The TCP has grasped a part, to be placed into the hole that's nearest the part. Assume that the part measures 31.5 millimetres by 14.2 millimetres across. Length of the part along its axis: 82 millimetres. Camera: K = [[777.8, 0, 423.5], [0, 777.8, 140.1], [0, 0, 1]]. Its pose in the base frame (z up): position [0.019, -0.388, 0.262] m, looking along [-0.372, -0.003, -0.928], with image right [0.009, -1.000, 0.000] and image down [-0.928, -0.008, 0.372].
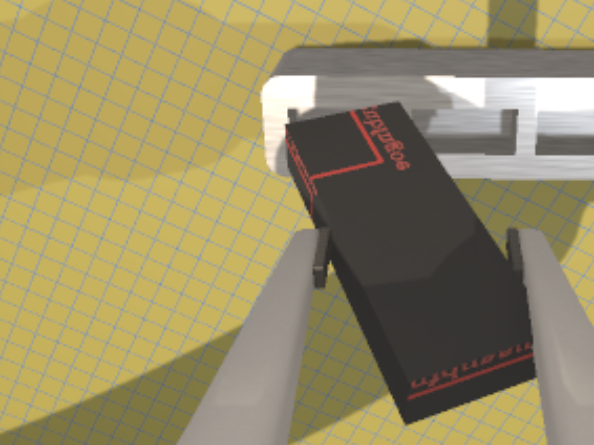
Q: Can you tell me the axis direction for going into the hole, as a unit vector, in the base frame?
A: [0.00, 0.00, -1.00]
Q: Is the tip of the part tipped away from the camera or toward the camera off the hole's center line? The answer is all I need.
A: Toward
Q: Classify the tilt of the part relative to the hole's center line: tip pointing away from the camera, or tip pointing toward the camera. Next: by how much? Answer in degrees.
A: 10.7° toward
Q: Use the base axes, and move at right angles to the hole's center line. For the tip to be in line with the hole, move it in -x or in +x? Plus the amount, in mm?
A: 11.4 mm -x
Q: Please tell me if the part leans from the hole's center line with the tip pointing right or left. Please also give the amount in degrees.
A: 27.8° left
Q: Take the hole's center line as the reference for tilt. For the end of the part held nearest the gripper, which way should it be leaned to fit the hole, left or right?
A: left
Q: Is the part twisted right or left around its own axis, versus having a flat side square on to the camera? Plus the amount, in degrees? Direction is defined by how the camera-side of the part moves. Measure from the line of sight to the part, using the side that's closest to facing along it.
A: 22.5° right
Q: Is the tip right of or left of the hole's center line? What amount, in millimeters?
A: 0.8 mm right
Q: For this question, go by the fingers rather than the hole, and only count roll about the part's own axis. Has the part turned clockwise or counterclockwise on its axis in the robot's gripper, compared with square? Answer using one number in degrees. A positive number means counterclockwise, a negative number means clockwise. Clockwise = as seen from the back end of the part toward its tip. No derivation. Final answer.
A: -3.9
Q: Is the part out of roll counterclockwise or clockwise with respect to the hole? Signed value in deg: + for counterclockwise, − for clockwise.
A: +0.5
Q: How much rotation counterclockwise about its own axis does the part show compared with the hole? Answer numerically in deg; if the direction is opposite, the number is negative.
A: +0.5
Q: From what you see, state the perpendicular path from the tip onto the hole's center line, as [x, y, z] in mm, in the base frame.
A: [-11.4, 4.1, 0.0]
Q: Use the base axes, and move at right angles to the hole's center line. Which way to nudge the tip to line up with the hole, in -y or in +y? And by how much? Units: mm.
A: 4.1 mm +y
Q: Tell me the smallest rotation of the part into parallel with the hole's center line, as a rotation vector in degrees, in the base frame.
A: [-24, 17, 0]
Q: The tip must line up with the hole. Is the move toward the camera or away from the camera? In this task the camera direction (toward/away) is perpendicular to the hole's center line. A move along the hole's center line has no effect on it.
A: Away
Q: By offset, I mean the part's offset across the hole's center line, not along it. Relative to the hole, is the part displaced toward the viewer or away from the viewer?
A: Toward the viewer
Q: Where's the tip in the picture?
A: (343, 133)
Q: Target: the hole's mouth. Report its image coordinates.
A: (341, 131)
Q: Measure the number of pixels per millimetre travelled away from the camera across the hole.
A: 3.0
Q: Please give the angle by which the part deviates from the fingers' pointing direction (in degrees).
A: 25.5
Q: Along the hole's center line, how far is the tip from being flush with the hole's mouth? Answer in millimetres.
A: 31.2 mm
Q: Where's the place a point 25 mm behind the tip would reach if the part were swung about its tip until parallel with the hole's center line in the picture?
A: (333, 171)
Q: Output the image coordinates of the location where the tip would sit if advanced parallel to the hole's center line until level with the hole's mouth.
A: (353, 96)
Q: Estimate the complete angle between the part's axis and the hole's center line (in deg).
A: 29.6
